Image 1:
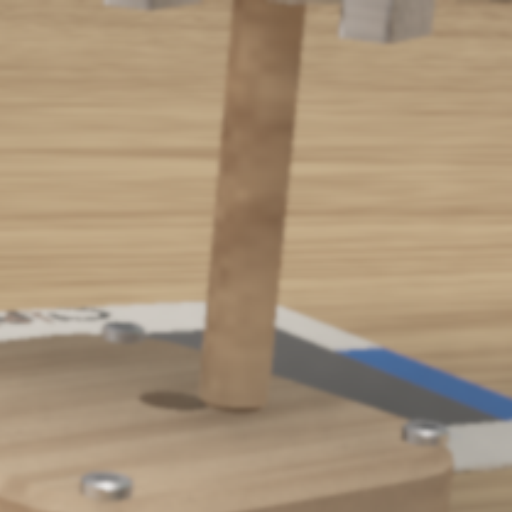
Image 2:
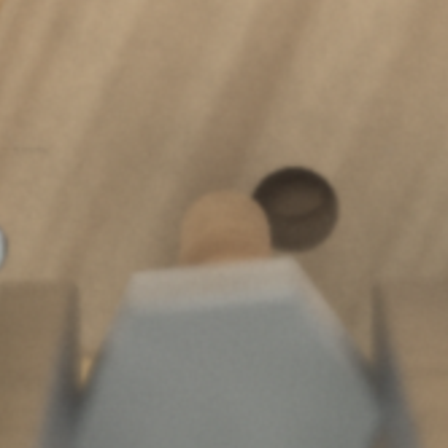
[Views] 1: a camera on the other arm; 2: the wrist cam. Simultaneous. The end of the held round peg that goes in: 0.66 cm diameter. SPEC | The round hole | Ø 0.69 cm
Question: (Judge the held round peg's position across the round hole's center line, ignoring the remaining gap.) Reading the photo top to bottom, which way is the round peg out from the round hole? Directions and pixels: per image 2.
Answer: Toward the bottom
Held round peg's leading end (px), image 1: (232, 405)
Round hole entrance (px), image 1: (174, 400)
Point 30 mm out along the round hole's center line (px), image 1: (201, 78)
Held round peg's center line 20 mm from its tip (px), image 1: (252, 193)
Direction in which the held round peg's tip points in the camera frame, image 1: [-0.10, 0.94, 0.33]
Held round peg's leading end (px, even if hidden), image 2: (225, 229)
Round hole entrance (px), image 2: (293, 209)
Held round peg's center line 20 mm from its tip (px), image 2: (225, 304)
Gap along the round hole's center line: 0 mm
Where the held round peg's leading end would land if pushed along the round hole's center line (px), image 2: (225, 229)
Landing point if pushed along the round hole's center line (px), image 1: (232, 407)

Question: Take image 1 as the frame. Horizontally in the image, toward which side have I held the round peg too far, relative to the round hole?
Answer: The right.

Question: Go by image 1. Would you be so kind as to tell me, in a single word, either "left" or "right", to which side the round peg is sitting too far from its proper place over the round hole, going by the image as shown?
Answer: right
